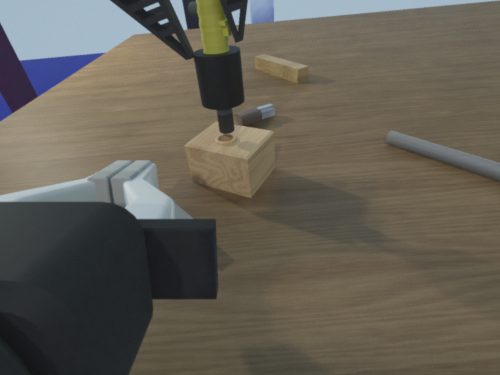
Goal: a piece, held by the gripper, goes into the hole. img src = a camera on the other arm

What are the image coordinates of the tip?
(227, 130)
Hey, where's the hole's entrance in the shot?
(225, 137)
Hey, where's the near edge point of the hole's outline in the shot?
(226, 141)
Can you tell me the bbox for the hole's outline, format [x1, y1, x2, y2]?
[217, 134, 233, 141]
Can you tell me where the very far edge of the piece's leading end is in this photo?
(226, 127)
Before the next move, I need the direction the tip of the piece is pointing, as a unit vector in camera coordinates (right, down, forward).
[0.08, 0.80, 0.59]
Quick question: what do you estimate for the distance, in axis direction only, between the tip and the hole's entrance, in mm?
4.5
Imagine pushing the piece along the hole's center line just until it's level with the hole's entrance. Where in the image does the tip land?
(227, 137)
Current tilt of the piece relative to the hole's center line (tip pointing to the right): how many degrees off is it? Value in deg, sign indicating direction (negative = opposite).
0
